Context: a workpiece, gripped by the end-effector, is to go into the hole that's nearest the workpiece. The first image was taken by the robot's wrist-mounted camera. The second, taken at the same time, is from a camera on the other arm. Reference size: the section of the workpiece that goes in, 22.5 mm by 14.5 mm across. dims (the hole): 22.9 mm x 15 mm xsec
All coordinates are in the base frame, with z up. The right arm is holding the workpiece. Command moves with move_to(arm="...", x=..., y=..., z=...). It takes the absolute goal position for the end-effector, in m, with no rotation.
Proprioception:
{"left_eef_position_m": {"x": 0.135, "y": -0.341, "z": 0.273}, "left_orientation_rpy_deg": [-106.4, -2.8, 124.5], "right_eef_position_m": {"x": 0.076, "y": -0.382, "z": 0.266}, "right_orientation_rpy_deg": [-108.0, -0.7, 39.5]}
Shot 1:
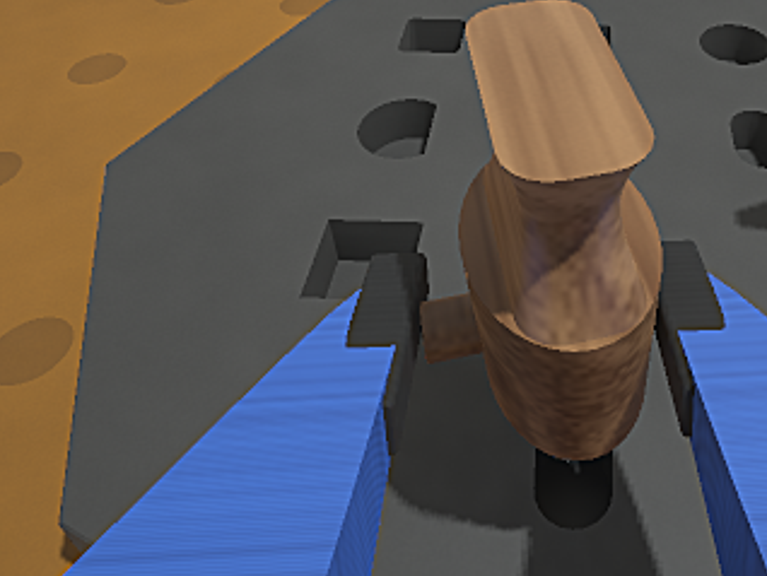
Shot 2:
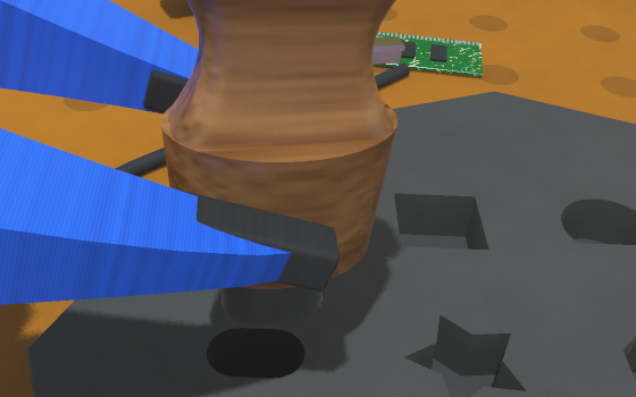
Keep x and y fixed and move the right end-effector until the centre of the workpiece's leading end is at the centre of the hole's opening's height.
move_to(arm="right", x=0.076, y=-0.382, z=0.251)
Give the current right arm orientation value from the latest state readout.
[-108.0, -0.7, 39.5]
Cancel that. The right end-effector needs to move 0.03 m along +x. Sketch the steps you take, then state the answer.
Now at {"x": 0.076, "y": -0.382, "z": 0.266}
Move by {"x": 0.030, "y": 0.000, "z": 0.000}
x: 0.076 + 0.030 = 0.106
y: -0.382 + 0.000 = -0.382
z: 0.266 + 0.000 = 0.266
Answer: move_to(arm="right", x=0.106, y=-0.382, z=0.266)
